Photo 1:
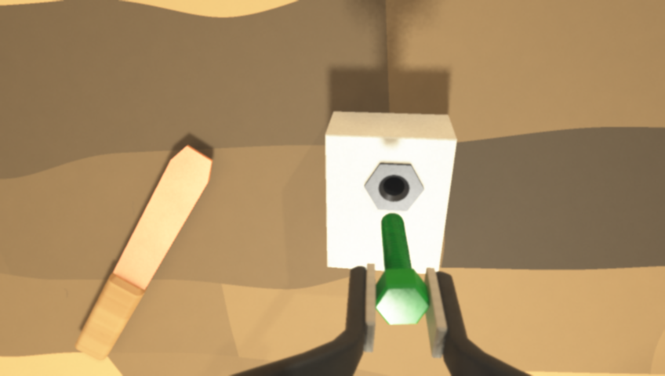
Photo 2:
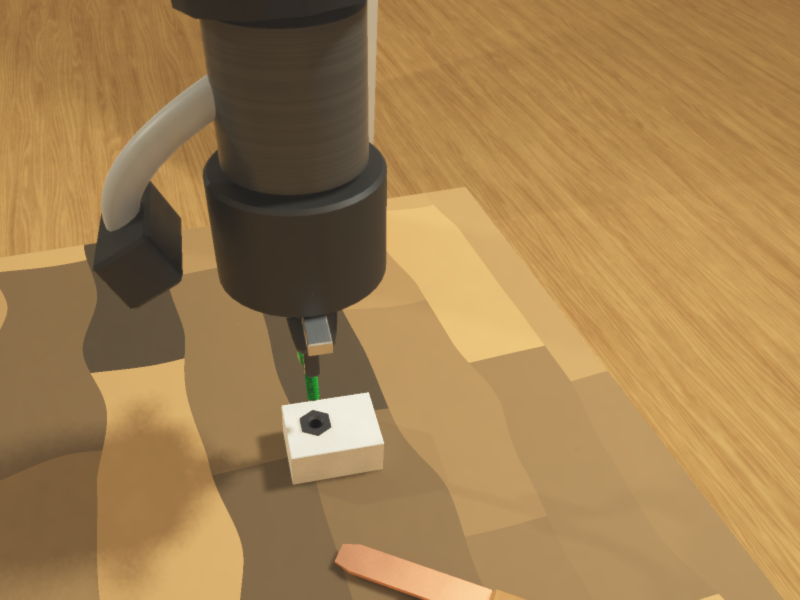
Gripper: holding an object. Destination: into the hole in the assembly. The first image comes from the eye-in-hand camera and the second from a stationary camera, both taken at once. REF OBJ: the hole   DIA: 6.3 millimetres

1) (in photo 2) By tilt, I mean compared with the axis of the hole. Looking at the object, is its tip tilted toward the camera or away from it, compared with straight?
toward
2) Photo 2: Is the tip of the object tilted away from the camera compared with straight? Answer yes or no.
no
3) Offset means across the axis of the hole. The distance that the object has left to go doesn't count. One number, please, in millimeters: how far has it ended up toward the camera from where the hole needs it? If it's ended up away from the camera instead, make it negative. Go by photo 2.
+1 mm
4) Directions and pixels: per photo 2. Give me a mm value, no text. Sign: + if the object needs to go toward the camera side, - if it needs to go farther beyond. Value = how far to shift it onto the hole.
-1
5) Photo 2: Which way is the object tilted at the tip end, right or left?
Right
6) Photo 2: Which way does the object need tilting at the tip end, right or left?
Left
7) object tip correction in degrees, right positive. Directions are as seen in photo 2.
-4
